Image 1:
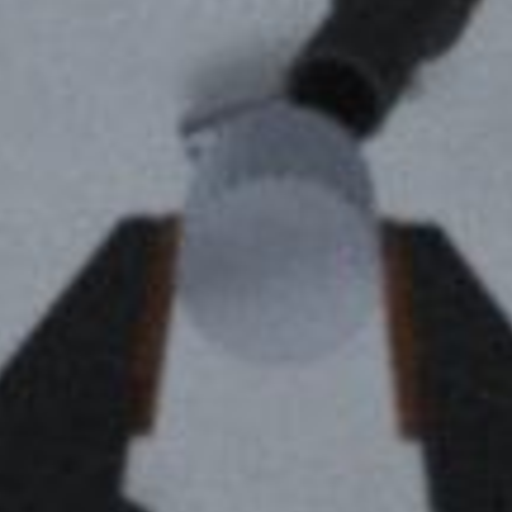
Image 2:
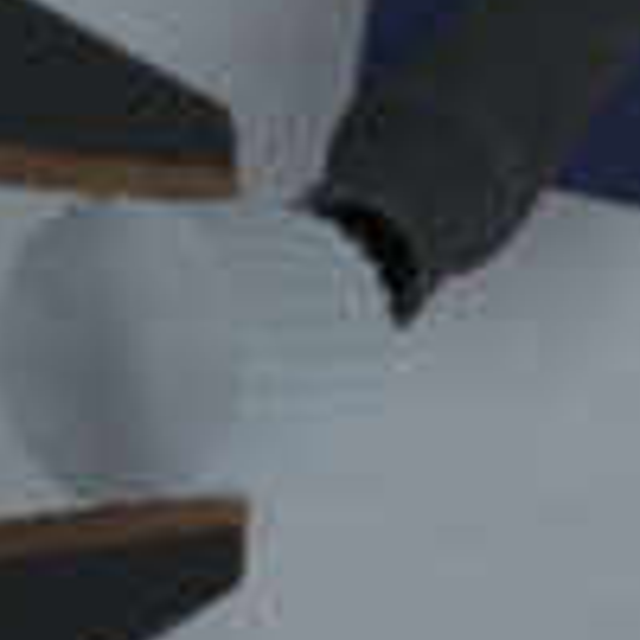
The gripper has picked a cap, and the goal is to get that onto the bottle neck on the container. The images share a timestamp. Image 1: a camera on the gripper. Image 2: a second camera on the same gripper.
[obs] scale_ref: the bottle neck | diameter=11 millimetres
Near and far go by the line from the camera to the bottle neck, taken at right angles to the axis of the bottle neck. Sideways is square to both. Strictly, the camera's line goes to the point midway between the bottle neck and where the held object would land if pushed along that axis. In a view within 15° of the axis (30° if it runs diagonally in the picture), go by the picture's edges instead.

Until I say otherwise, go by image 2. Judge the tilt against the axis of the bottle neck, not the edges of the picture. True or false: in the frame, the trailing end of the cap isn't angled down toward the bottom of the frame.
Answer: True

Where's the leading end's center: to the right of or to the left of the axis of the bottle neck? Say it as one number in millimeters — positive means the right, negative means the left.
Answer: -0.1

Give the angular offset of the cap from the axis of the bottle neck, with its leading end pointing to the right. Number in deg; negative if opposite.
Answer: 13

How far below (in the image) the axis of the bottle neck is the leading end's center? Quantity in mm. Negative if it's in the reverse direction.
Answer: -0.6

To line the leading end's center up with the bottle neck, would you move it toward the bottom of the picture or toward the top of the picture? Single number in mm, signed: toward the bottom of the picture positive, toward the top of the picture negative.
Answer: 0.6

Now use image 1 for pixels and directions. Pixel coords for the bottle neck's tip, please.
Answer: (334, 99)

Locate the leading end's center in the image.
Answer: (280, 192)

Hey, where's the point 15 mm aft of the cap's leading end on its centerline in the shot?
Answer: (279, 265)

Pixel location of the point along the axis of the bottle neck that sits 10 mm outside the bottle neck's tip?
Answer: (300, 150)

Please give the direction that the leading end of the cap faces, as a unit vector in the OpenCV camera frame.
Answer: [0.01, -0.29, 0.96]

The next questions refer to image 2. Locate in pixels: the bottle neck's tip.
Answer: (349, 267)

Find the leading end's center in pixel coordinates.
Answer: (271, 346)

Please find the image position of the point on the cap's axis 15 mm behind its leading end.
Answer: (130, 349)

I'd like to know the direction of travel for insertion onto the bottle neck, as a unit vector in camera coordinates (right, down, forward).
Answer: [0.18, -0.32, 0.93]

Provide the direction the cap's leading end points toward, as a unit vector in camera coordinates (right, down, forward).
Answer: [0.39, 0.00, 0.92]

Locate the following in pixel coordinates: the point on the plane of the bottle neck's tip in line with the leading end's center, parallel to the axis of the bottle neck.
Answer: (347, 259)

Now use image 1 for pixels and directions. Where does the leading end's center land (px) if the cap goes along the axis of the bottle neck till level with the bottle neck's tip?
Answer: (340, 99)

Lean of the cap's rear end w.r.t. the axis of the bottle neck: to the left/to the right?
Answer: Right
